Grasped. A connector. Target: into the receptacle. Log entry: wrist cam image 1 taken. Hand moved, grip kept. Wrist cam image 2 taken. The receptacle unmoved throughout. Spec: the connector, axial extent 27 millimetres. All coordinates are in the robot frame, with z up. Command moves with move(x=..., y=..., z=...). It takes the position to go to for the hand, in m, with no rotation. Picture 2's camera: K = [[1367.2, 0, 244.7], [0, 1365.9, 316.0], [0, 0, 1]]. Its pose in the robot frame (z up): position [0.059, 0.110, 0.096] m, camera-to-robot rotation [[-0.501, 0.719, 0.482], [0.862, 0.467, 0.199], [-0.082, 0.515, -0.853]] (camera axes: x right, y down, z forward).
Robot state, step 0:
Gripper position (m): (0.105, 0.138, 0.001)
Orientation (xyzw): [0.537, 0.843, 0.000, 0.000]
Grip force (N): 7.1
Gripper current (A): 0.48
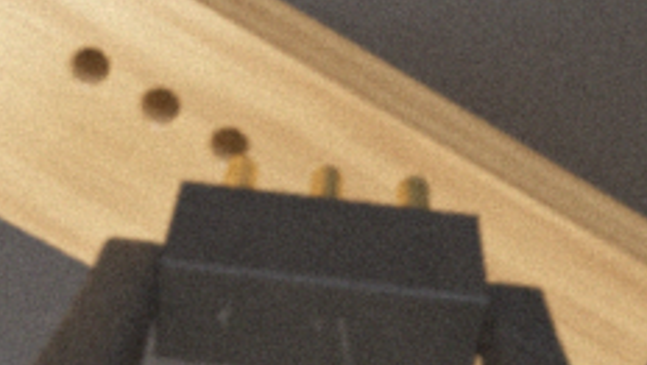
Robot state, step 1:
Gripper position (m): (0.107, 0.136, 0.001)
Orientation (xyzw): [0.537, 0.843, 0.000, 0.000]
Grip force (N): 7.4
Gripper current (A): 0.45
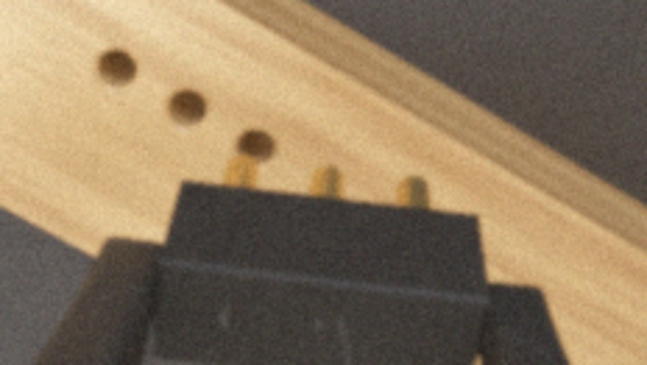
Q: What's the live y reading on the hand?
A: 0.136 m
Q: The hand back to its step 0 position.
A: move(x=0.105, y=0.138, z=0.001)
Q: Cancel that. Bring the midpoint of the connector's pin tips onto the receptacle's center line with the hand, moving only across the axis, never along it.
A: move(x=0.113, y=0.123, z=0.001)
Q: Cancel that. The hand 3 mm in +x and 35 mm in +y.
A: move(x=0.110, y=0.171, z=0.001)
